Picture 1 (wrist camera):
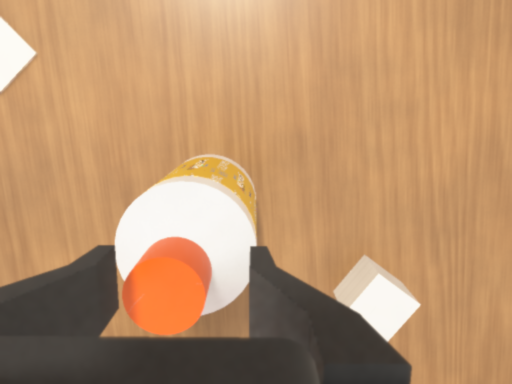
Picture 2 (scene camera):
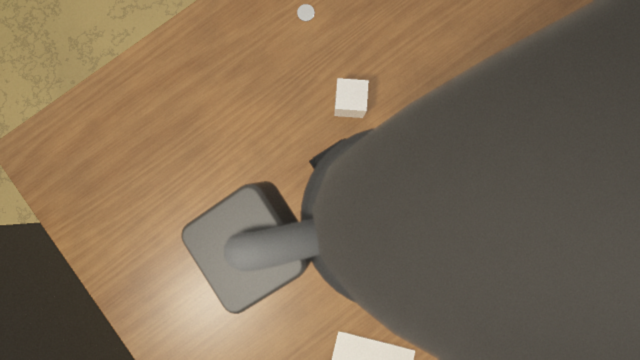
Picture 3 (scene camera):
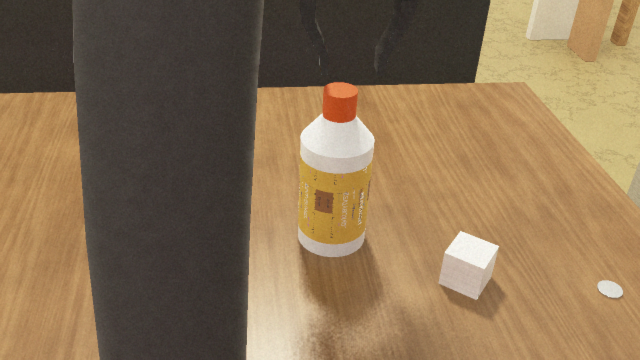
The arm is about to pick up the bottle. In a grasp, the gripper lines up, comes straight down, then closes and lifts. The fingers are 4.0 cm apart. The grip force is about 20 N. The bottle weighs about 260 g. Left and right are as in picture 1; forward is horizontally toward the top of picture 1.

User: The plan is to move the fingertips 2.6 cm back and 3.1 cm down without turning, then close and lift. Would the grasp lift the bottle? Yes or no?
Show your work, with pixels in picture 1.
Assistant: Open fingertips: (147, 308) and (251, 308)
Their height above the table: 13.2 cm
Way in: a finger hits the bottle at (132, 305).
Answer: No

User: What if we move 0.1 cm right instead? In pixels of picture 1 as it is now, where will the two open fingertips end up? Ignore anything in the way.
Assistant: (122, 277) and (254, 278)

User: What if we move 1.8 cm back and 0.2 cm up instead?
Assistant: (119, 334) and (249, 334)

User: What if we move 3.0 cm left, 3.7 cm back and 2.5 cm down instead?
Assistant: (65, 342) and (171, 343)

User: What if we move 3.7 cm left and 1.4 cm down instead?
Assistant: (20, 260) and (140, 261)

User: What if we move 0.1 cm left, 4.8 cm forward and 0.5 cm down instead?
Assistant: (108, 116) and (245, 117)

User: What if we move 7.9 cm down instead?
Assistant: (169, 212) and (251, 213)
